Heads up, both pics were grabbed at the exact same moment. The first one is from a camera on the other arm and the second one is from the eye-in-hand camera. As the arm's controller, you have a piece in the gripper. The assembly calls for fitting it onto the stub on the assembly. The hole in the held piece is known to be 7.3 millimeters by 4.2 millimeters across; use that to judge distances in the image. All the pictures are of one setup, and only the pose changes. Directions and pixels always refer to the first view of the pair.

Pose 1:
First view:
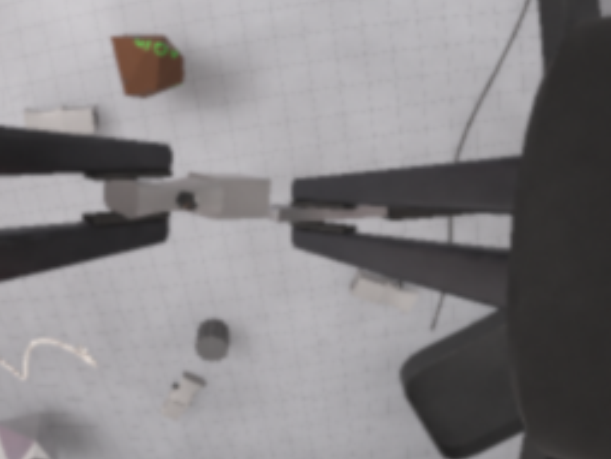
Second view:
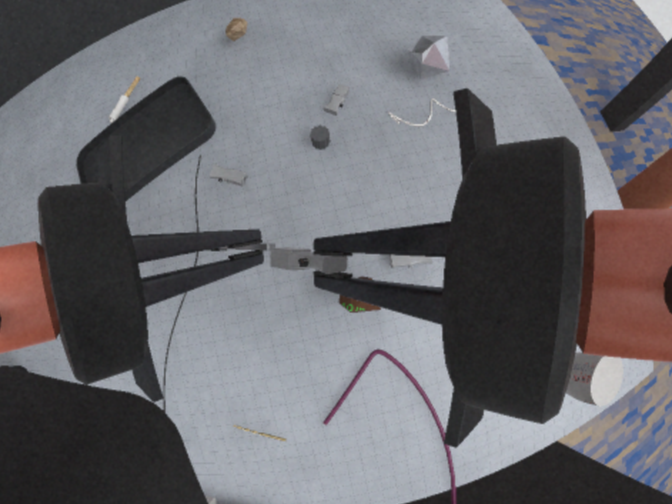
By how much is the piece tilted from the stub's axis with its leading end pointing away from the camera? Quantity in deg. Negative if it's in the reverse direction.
+12
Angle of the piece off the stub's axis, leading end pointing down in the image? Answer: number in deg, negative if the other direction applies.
0
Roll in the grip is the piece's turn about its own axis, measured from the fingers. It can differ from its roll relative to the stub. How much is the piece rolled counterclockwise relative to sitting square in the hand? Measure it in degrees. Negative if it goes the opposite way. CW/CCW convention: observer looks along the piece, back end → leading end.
0
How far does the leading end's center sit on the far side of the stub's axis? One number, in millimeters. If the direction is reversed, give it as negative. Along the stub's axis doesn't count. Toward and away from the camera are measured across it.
-1.3
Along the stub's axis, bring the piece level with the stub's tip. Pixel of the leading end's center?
(270, 194)
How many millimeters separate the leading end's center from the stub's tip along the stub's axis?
5.7 mm

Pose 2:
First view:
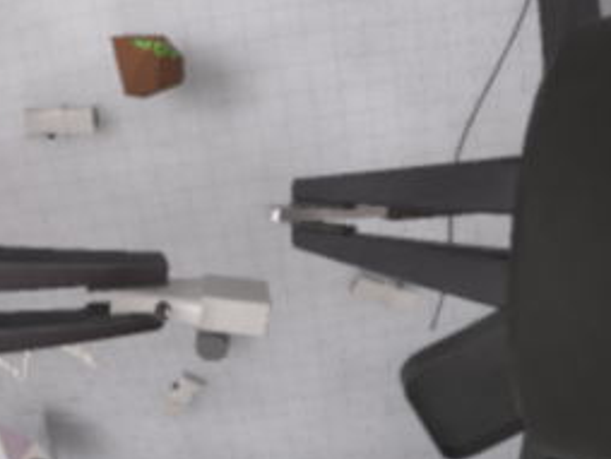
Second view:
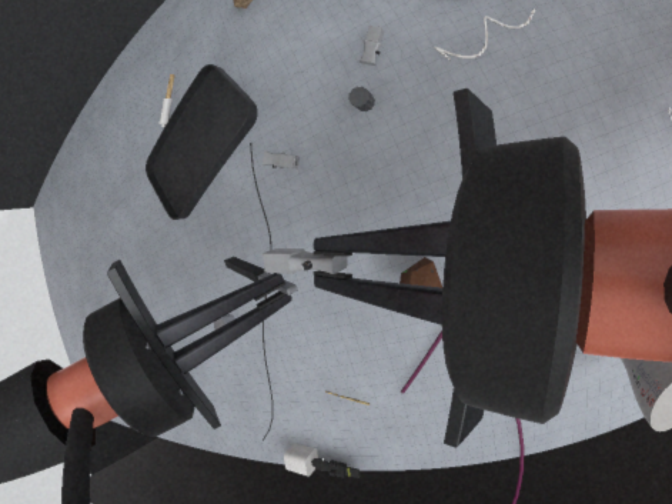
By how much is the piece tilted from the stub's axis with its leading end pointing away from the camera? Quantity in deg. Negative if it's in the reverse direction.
-23
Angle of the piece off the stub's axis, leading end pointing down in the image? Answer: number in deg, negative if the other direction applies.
+12
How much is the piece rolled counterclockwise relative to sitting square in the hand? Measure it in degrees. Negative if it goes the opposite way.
+9
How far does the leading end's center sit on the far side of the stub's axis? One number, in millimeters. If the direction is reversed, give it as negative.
-1.7
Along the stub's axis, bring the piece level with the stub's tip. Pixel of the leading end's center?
(280, 306)
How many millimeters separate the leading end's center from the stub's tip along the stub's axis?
4.7 mm

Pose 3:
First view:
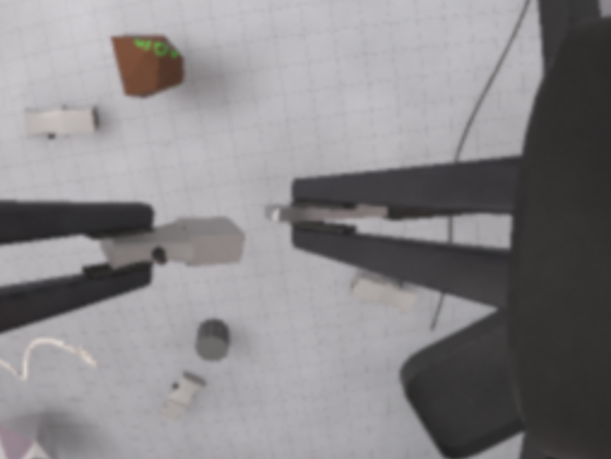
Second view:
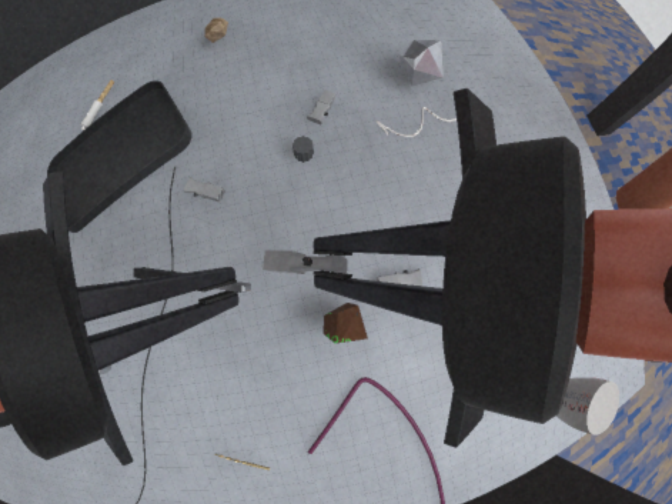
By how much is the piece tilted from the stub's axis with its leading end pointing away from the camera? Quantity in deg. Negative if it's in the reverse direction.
0
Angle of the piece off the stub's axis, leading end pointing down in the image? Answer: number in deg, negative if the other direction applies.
0
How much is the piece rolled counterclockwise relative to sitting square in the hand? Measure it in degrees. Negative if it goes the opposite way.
-12
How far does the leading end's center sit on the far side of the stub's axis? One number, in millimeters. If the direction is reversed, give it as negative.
+21.6
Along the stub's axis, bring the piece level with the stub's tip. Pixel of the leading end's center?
(235, 239)
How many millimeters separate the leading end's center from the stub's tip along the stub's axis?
0.5 mm

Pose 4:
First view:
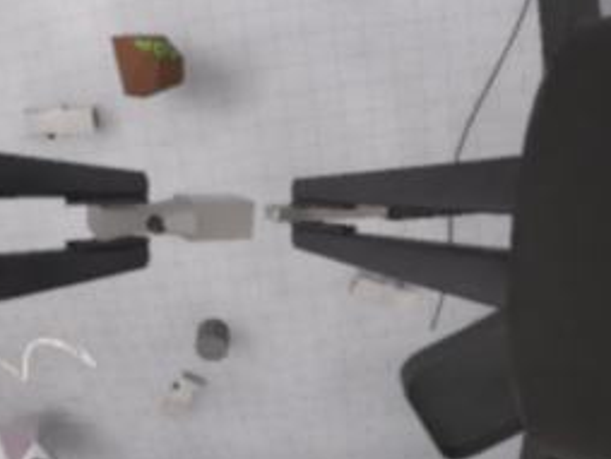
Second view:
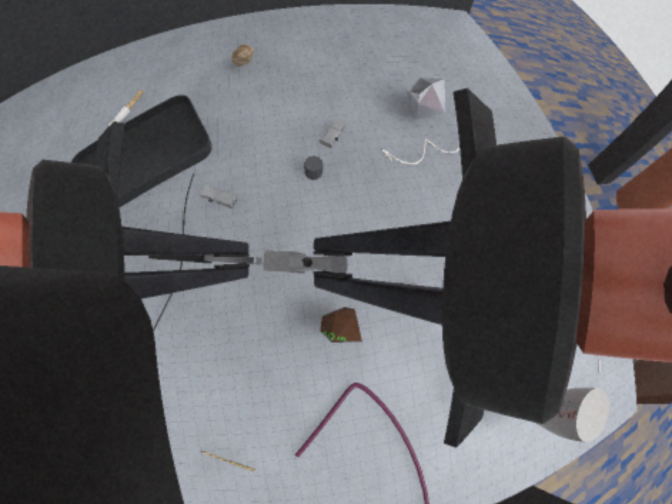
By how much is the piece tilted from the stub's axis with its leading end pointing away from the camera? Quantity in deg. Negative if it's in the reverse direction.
0
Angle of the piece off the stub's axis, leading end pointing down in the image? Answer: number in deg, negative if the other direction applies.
0
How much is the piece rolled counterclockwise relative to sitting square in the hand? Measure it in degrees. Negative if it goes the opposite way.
-9
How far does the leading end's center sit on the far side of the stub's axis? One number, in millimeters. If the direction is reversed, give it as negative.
-0.1
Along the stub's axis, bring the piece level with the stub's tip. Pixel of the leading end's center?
(269, 214)
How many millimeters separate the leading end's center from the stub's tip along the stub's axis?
8.9 mm
